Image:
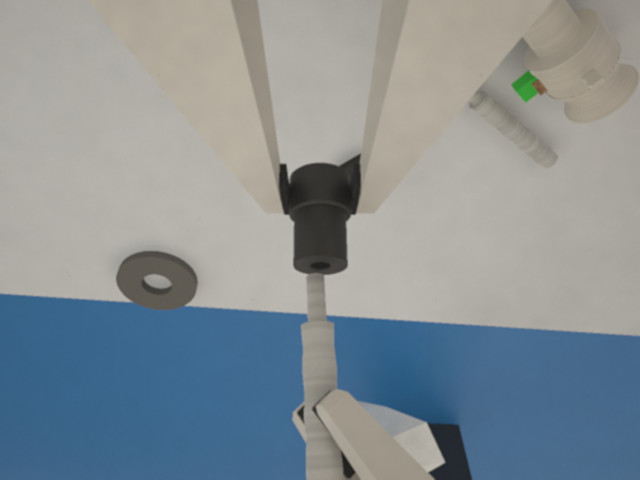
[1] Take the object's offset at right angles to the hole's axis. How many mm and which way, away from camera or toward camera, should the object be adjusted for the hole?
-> 4.2 mm toward the camera.
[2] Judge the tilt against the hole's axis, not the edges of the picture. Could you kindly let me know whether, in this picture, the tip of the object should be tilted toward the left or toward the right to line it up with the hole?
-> The tip should be tilted toward the right.
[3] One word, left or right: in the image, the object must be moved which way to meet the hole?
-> right
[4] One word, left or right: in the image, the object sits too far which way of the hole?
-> left
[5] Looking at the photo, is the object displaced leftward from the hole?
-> Yes
